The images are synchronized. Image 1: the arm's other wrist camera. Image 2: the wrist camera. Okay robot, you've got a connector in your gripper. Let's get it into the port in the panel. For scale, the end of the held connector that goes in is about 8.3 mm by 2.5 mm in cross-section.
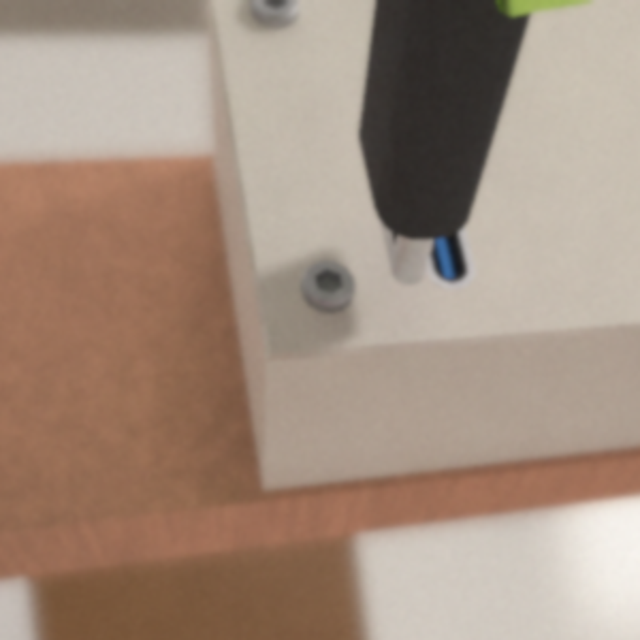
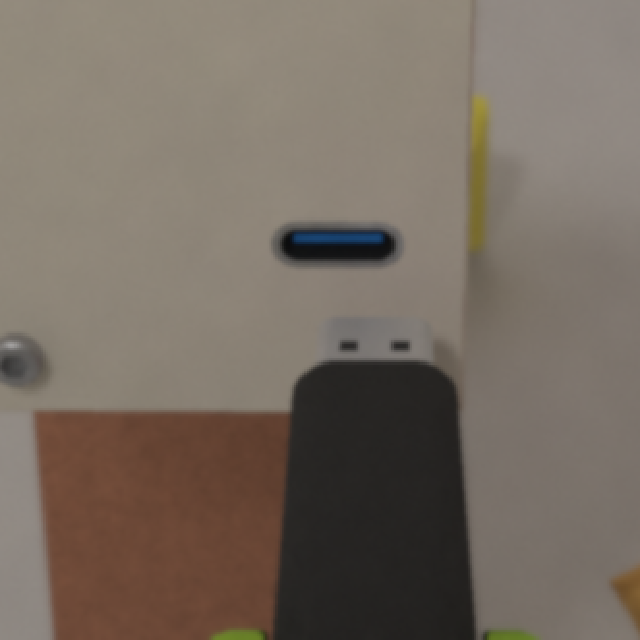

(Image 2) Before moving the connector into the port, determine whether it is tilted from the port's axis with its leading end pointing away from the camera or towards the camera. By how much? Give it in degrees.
0°
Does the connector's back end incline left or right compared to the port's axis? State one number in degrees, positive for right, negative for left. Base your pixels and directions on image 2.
0
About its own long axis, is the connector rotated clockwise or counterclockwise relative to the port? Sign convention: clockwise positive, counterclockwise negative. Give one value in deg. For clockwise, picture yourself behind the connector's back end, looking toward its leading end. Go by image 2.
0
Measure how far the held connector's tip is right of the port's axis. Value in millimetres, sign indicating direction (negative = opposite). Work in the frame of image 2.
2.8
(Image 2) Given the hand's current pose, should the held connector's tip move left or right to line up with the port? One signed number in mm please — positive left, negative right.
2.8
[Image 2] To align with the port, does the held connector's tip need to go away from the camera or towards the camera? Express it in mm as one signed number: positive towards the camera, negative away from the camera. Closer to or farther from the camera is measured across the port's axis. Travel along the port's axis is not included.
4.6
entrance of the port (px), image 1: [443, 238]
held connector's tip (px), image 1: [400, 240]
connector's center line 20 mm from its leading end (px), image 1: [446, 20]
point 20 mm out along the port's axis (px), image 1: [499, 35]
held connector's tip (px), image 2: [374, 329]
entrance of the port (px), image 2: [337, 244]
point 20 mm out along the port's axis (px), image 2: [329, 444]
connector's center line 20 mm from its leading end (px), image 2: [374, 555]
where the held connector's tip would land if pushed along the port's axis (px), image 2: [374, 297]
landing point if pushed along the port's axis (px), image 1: [393, 270]
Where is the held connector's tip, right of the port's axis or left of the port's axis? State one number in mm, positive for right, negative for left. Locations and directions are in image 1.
-3.2
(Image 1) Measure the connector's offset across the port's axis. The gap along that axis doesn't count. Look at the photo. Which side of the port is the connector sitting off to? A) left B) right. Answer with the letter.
A
